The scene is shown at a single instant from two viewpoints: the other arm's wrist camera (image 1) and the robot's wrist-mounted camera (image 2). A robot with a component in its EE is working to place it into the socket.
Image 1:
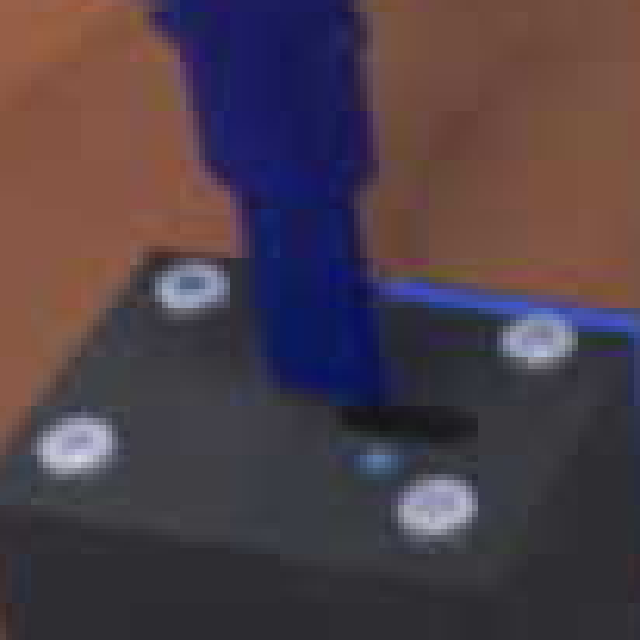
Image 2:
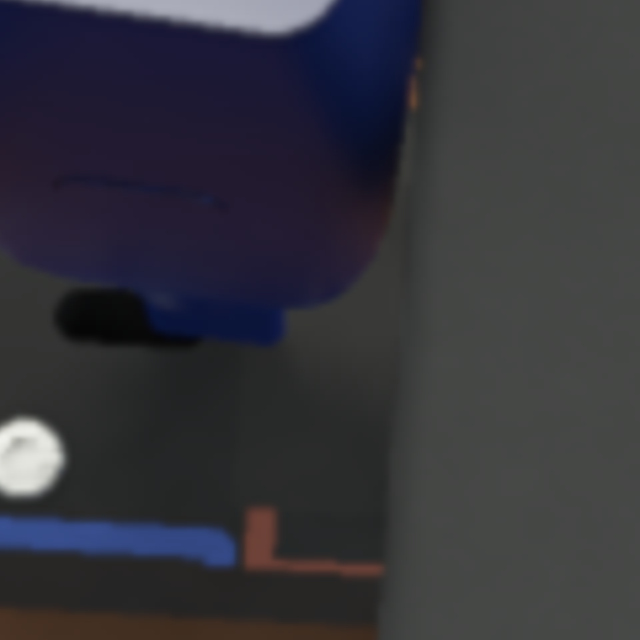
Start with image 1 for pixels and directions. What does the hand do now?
Tilt the component's back end 4 degrees to the far side, pivoting on its lower end. Roll it 5 degrees counterclockwise, as seen from its back end. Shift the component 4.5 mm right and 2.7 mm to the near side. Then push it straight in.
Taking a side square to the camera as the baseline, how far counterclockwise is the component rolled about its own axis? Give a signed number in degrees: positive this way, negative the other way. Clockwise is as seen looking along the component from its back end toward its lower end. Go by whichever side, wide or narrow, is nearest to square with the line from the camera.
-35
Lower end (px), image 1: (328, 382)
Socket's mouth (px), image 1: (406, 421)
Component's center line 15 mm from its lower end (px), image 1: (294, 190)
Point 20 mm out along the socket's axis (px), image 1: (366, 149)
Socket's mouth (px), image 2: (131, 318)
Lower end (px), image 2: (217, 321)
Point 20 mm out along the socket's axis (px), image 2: (120, 252)
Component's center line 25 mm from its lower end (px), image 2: (202, 208)
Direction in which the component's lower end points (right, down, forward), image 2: [-0.07, 0.38, 0.92]
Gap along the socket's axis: 1.9 mm
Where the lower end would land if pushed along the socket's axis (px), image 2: (218, 327)
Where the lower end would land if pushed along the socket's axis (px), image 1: (332, 407)
